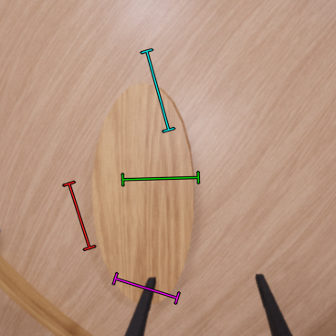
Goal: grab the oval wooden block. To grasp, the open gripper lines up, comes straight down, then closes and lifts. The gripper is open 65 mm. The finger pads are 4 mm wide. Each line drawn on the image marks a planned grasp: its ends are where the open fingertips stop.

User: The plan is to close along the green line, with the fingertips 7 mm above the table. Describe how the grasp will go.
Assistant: A finger hits the oval wooden block on the way in.
